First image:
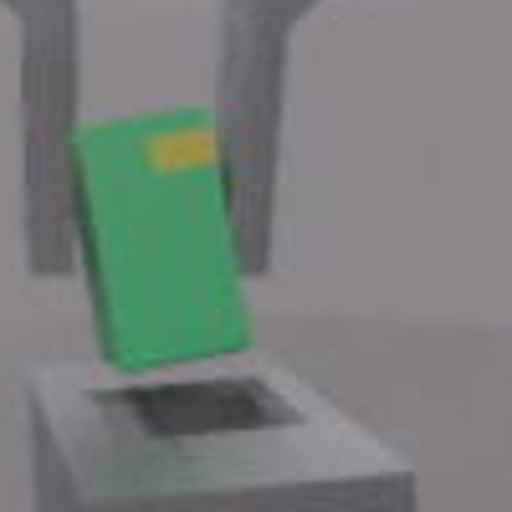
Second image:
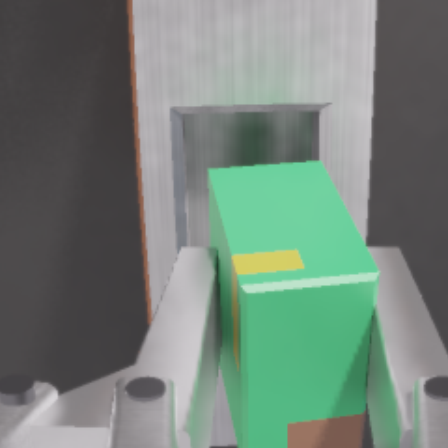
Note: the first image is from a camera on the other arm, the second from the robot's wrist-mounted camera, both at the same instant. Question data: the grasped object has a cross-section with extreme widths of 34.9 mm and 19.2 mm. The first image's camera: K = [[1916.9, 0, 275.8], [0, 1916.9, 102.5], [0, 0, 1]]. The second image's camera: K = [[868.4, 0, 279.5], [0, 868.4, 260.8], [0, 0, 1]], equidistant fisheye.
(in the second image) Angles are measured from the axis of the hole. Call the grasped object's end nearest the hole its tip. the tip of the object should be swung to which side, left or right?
right
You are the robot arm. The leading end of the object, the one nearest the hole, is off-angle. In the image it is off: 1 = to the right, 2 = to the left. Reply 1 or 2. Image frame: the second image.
2
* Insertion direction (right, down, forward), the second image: [-0.08, -0.46, 0.89]
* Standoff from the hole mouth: 7.2 mm
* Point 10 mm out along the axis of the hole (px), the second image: (255, 243)
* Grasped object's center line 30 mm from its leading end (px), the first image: (137, 163)
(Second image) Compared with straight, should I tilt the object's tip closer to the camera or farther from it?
Farther from the camera.
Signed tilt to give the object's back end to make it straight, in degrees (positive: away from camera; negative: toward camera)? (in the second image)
-6°
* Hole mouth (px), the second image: (252, 219)
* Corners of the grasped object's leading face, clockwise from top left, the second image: (212, 171), (315, 163), (308, 320), (216, 329)
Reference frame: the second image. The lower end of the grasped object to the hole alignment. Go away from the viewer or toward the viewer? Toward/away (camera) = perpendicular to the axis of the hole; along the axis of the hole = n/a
Toward
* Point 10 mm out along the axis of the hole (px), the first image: (185, 340)
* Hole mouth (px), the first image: (189, 406)
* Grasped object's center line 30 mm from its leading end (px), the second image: (299, 355)
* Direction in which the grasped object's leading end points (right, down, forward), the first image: [0.19, 0.98, -0.05]
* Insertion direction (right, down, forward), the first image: [0.06, 1.00, 0.02]
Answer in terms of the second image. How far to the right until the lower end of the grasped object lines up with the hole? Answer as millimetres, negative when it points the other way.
-1.2
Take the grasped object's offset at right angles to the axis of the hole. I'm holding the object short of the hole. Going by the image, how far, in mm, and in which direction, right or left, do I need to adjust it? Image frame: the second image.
1.2 mm, left
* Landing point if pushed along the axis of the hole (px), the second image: (261, 233)
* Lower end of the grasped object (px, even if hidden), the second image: (263, 250)
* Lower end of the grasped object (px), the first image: (173, 357)
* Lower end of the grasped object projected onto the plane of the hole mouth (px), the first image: (176, 404)
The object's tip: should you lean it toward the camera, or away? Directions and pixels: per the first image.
away
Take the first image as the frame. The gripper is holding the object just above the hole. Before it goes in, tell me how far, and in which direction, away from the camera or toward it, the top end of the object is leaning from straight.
5 degrees, away from the camera
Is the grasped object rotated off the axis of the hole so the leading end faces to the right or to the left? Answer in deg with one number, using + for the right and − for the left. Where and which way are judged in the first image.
7
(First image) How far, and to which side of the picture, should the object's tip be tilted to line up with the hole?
7° to the left
